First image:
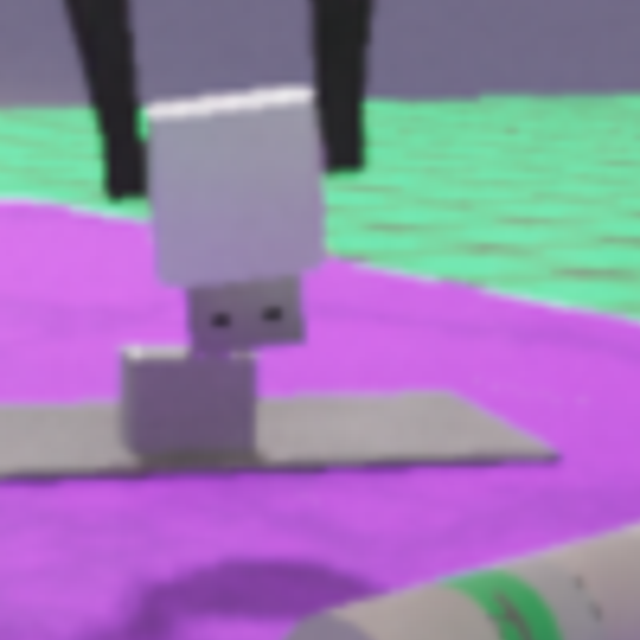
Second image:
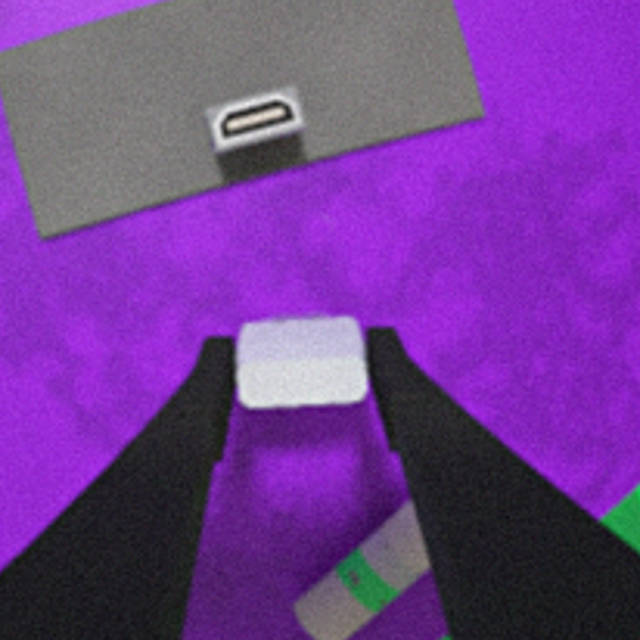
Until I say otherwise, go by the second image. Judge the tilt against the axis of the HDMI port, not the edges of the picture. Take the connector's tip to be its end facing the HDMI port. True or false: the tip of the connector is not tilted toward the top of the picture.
False
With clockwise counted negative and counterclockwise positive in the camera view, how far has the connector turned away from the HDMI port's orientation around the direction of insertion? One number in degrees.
-11°
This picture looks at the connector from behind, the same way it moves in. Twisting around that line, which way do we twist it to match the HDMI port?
Counterclockwise.
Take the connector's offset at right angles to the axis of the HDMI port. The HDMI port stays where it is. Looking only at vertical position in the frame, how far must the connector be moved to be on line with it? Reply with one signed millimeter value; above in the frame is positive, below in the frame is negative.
+38.5 mm
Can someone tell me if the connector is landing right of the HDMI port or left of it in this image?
It's landing right of it.
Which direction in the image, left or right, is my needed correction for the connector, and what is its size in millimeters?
Left, 7.4 mm
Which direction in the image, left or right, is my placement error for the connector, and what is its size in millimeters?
Right, 7.4 mm
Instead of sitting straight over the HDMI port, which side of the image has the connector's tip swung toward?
Right
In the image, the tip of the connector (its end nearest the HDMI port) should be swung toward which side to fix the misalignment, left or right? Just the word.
left
